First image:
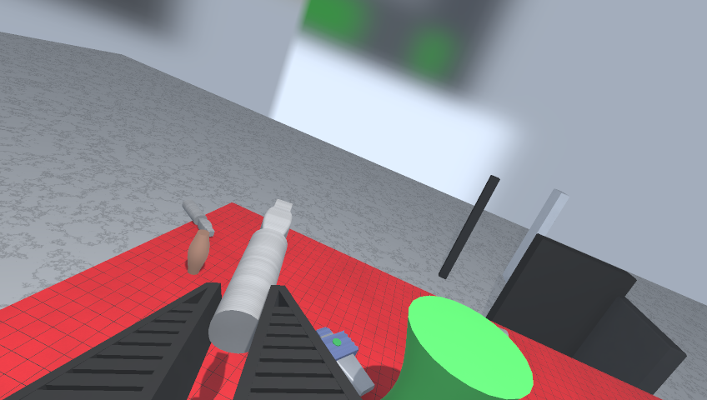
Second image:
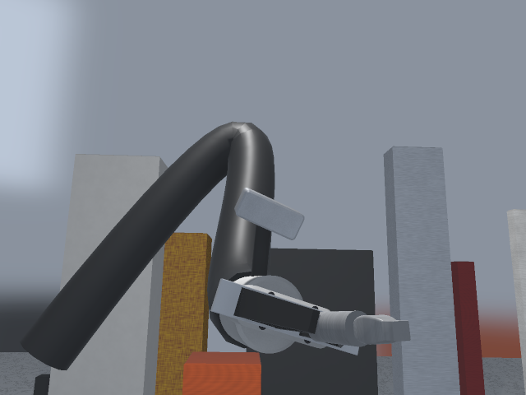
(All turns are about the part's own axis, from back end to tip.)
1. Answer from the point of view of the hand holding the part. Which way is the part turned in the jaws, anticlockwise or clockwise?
clockwise
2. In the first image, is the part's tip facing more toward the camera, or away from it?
away
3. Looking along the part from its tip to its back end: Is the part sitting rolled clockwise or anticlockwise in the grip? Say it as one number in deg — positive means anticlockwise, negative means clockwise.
16.3
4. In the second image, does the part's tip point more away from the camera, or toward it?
toward
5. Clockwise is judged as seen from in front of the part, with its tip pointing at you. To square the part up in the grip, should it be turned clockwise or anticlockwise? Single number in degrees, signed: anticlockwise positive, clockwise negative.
-16.3
